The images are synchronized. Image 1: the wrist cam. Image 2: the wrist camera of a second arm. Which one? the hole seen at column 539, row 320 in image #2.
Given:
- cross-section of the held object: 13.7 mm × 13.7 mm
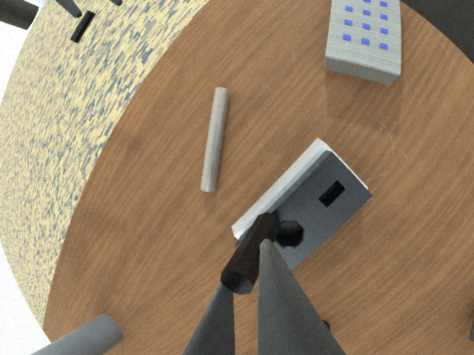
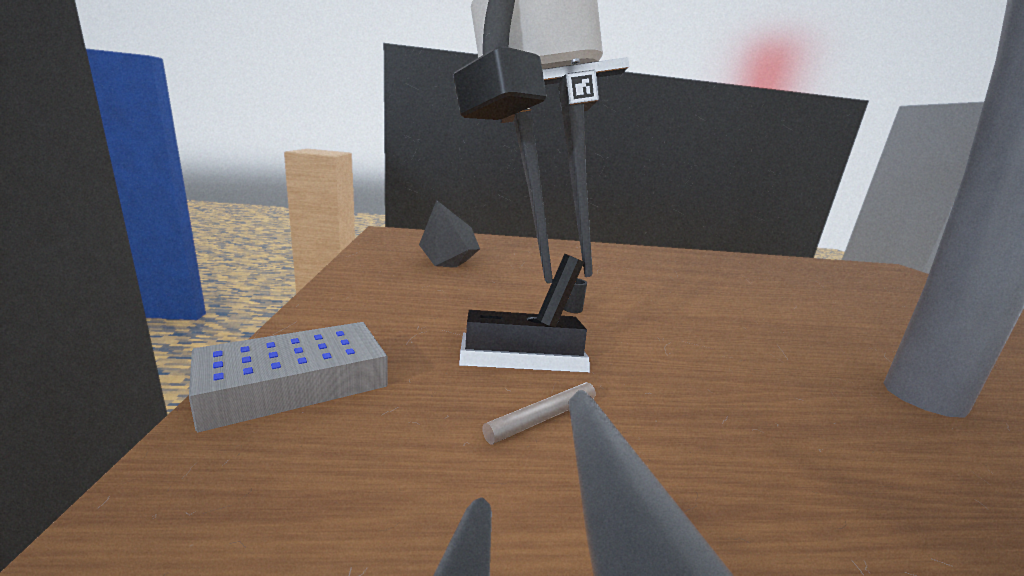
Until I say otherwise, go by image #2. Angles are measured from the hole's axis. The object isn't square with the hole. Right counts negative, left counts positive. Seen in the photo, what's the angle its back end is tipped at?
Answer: -18°

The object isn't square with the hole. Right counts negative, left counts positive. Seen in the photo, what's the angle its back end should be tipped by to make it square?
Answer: 18°

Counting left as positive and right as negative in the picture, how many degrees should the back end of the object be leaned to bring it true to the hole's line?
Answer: 18°

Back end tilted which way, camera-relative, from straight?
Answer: Away from the camera.

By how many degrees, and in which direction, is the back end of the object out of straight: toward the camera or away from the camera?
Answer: 3°, away from the camera

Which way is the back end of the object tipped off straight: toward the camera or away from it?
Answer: The back end is tipped away from the camera.

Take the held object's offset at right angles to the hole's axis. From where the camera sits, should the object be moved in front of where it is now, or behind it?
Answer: behind

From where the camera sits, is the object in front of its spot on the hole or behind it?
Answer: in front

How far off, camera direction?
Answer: 13.3 mm too close to the camera.

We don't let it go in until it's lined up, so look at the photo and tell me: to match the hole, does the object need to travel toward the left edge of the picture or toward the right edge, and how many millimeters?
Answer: Toward the left edge, 4.6 mm

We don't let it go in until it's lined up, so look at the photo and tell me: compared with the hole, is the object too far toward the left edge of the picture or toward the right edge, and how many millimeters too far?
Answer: Toward the right edge, 4.6 mm

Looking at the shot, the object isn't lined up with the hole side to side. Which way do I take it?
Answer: Left
